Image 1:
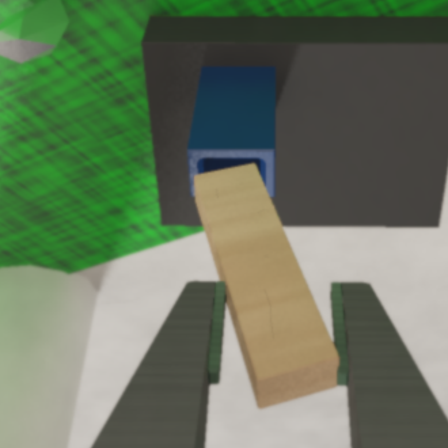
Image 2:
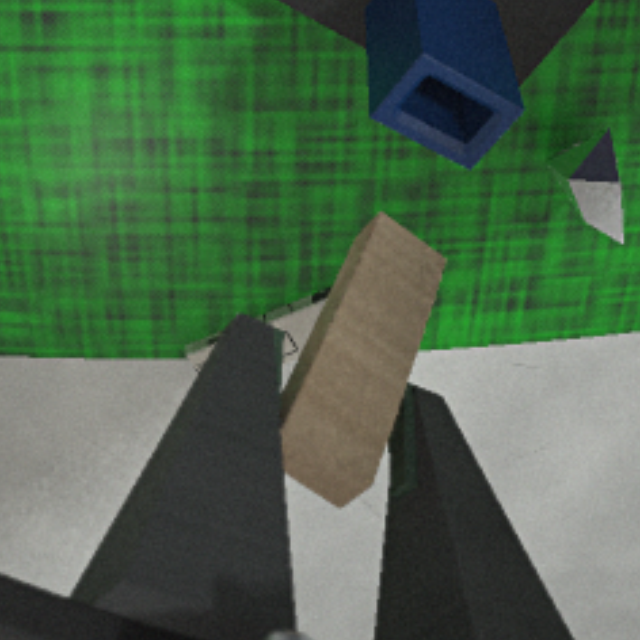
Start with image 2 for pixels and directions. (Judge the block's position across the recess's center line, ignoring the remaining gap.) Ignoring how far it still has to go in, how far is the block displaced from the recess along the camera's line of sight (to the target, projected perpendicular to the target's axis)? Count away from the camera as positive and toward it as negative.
+12.2 mm
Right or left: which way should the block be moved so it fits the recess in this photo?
right
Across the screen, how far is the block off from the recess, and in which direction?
10.8 mm to the left
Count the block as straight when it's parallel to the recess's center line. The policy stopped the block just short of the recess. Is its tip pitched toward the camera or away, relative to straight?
Its tip is pitched away from the camera.
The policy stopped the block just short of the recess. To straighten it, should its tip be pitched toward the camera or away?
Its tip should be pitched toward the camera.
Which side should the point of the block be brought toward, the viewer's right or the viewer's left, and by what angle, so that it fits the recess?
The viewer's left, 14°
